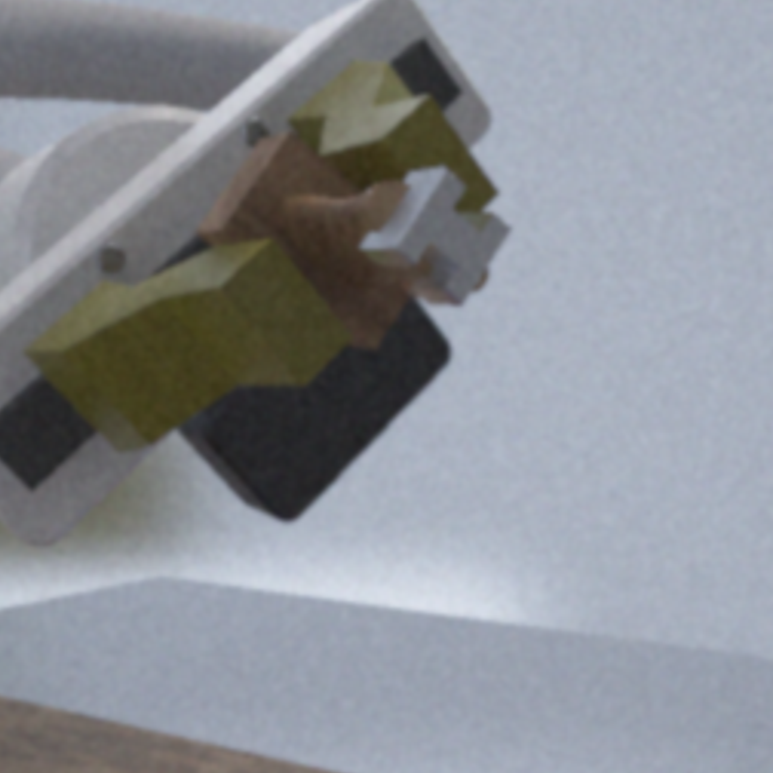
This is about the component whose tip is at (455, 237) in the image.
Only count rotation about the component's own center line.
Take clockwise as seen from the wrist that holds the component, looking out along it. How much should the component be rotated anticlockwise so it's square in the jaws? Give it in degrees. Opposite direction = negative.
13.0
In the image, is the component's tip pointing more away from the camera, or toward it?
Toward
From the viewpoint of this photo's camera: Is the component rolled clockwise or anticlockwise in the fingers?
Anticlockwise
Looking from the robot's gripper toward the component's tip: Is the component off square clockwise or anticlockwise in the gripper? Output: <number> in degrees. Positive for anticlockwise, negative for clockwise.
-13.0
